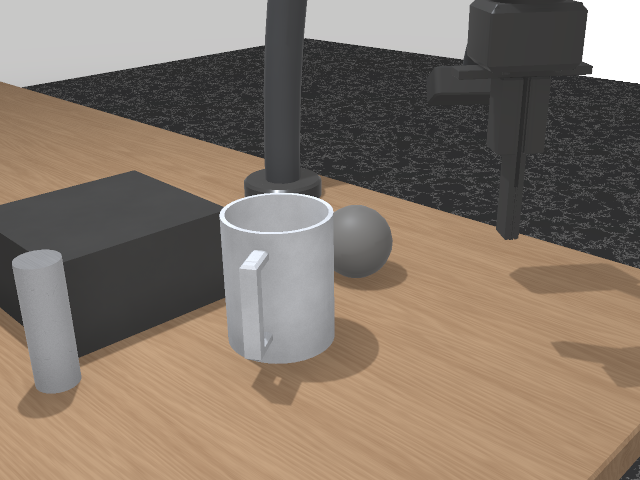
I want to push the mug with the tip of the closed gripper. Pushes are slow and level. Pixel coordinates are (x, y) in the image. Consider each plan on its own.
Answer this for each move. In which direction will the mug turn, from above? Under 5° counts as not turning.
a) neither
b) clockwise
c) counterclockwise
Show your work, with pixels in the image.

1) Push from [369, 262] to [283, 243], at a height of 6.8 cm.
Center of mass: [277, 287]
Looking along the push, its line passes 2.8 cm right of the center of mass.
Pushing on the right turns it counterclockwise.
Answer: c

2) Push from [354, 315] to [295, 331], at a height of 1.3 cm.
Center of mass: [277, 287]
Looking along the push, its line passes 1.6 cm left of the center of mass.
Pushing on the left turns it clockwise.
Answer: b
